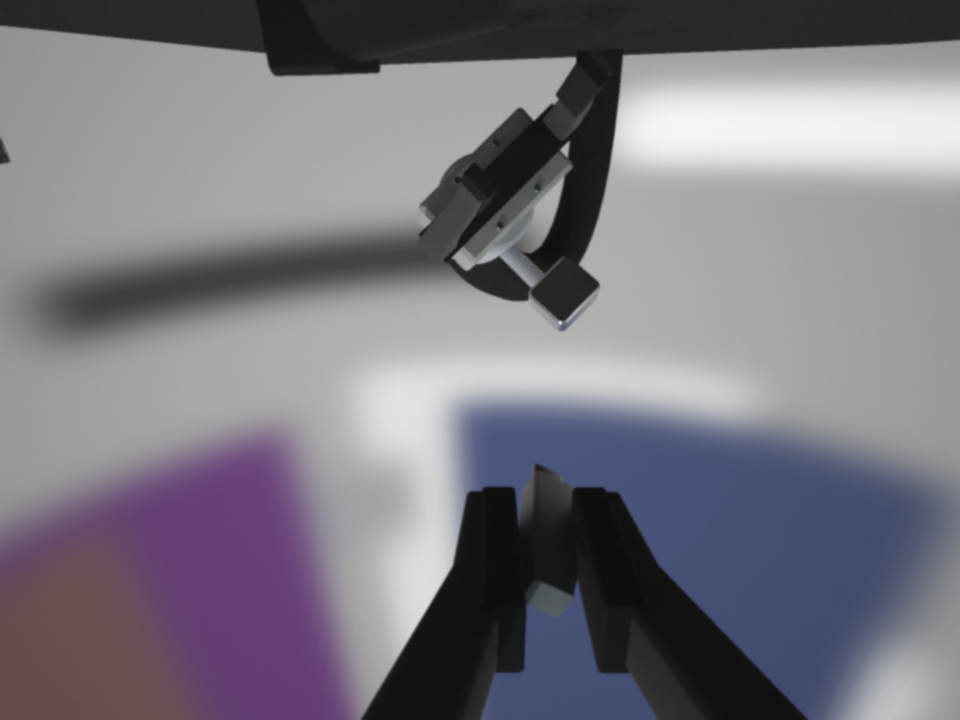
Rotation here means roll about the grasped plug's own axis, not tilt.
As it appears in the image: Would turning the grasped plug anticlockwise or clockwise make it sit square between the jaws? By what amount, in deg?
Anticlockwise, 26 degrees
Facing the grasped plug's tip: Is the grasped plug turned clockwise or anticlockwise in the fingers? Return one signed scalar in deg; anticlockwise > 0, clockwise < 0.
26
